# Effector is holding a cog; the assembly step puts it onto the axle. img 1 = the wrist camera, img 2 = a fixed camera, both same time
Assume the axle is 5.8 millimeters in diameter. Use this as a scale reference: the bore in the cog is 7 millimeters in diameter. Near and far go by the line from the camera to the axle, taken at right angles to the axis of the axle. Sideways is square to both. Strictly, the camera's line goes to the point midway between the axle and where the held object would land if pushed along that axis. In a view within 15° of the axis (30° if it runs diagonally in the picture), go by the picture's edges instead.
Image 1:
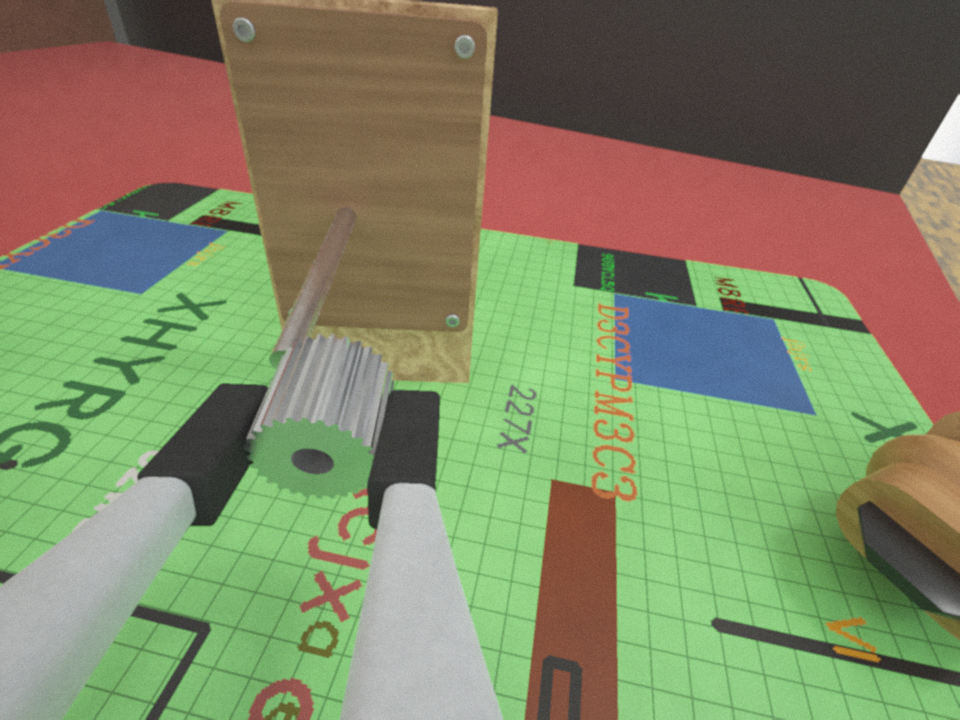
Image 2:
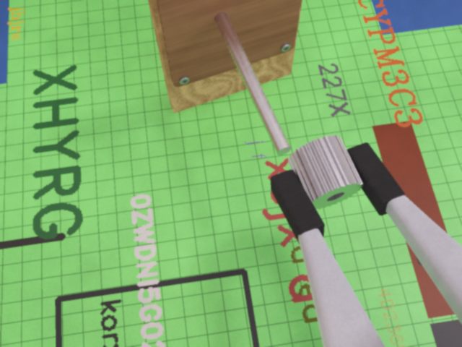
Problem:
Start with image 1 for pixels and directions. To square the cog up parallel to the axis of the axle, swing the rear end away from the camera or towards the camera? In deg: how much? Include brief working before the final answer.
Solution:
Leading end at (337, 377)
20 mm back along its center line: (312, 461)
If it were straight, that would be at (314, 457)
The difference has a component of 4.1 px away from the camera
At about 3.92 px/mm, that's 4.1 / 3.92 = 1.0 mm
Its rear end leans asin(1.0 / 20) = 3° that way, so its leading end points towards the camera
Final answer: Towards, 3 degrees
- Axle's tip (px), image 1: (284, 361)
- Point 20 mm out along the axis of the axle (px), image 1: (251, 437)
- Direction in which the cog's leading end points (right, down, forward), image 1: [0.00, -0.67, 0.75]
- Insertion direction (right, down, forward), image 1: [-0.02, -0.63, 0.77]
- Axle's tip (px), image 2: (284, 151)
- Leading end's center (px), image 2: (314, 150)
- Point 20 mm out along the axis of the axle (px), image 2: (305, 196)
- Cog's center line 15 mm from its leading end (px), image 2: (330, 184)
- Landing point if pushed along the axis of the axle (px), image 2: (310, 142)
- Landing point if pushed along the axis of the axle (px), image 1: (341, 366)
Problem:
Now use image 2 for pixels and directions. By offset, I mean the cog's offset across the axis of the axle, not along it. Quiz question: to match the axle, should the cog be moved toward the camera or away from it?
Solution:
Toward it
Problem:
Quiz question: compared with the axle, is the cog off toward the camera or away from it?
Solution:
Away from it
